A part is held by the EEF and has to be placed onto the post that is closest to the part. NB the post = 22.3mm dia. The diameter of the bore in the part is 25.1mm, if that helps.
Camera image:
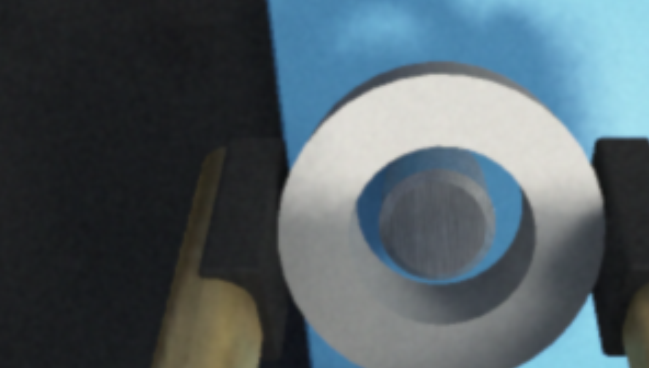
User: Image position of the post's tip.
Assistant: (437, 228)
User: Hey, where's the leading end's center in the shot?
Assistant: (439, 205)
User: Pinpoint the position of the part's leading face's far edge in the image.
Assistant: (450, 338)
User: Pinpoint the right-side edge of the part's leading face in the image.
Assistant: (582, 194)
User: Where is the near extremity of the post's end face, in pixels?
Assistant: (433, 182)
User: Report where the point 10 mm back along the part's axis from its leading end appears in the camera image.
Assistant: (441, 225)
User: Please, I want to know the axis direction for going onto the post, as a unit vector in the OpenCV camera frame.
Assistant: [-0.03, -0.26, 0.97]
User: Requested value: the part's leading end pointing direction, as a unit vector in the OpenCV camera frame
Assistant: [-0.03, -0.25, 0.97]
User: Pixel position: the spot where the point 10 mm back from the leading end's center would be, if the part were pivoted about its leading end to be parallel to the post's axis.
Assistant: (441, 226)
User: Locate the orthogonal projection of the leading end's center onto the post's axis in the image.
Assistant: (442, 286)
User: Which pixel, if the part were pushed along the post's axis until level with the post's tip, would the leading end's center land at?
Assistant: (435, 161)
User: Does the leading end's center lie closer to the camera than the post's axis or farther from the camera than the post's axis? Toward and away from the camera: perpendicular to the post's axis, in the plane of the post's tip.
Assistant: Closer
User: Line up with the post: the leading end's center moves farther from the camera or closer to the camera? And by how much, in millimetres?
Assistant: 13 mm farther
